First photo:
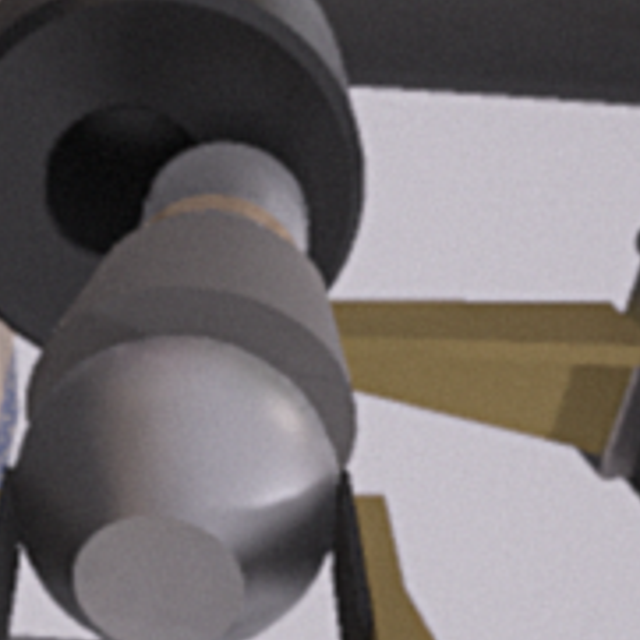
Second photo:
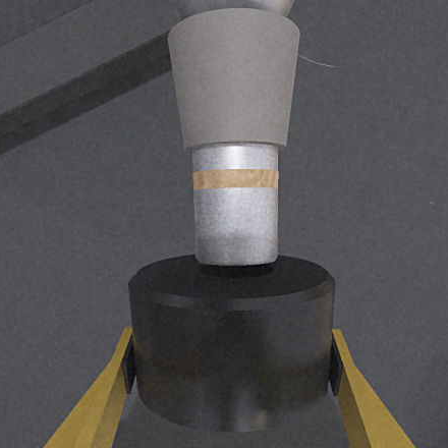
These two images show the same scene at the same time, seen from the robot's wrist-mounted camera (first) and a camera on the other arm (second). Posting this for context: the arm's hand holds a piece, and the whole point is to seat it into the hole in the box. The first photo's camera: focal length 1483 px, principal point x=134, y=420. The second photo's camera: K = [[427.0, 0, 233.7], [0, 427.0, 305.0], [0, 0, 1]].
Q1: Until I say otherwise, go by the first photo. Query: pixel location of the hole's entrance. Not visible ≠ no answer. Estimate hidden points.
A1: x=125, y=187
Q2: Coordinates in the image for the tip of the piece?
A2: x=226, y=217
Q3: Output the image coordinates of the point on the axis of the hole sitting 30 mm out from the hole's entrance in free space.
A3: x=114, y=312
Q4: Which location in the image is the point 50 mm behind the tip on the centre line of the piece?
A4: x=180, y=467
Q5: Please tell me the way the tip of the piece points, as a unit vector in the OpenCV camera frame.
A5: [0.13, -0.52, 0.84]
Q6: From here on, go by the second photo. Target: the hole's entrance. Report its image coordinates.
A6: x=236, y=267
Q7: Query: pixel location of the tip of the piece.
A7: x=236, y=260
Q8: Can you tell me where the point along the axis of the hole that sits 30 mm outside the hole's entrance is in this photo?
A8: x=235, y=136
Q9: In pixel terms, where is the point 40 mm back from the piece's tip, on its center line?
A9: x=233, y=56
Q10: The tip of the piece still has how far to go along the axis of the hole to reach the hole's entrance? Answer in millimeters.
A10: 4.4 mm
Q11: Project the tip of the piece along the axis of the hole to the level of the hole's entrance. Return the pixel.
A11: x=237, y=279
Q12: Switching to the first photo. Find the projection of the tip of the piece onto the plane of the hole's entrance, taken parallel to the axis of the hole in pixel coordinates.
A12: x=225, y=200
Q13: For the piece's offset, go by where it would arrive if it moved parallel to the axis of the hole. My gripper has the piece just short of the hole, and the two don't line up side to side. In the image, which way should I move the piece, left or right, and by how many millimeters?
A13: Left, 11.1 mm
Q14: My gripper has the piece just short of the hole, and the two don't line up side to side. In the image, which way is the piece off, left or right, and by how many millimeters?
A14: Right, 11.1 mm
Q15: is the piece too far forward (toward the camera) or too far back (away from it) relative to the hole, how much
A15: too far back, 1.4 mm
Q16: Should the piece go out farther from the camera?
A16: No
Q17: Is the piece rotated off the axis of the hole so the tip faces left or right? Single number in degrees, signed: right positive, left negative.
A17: 6
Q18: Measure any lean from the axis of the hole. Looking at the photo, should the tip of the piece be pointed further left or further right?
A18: It should be pointed further left.
